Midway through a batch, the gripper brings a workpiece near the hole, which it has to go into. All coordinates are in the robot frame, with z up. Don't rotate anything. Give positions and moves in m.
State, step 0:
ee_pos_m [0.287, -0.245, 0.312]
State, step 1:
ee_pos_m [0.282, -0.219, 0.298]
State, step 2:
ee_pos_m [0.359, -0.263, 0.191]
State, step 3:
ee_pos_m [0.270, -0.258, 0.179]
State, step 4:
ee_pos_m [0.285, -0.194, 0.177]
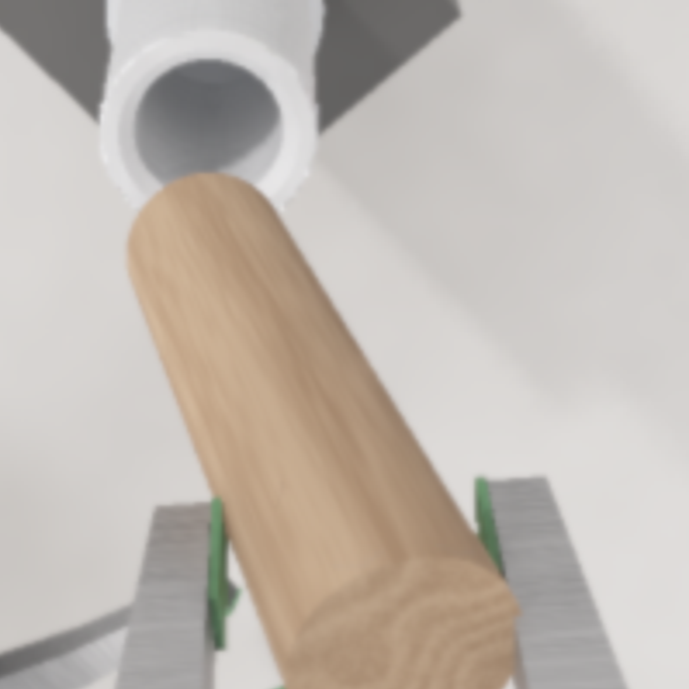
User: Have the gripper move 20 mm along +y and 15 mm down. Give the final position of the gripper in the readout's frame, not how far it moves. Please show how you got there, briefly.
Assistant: Now at [0.285, -0.194, 0.177]
Move by [0.000, 0.020, -0.015]
x: 0.285 + 0.000 = 0.285
y: -0.194 + 0.020 = -0.174
z: 0.177 - 0.015 = 0.162
Final answer: [0.285, -0.174, 0.162]
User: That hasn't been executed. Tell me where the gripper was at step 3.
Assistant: [0.270, -0.258, 0.179]
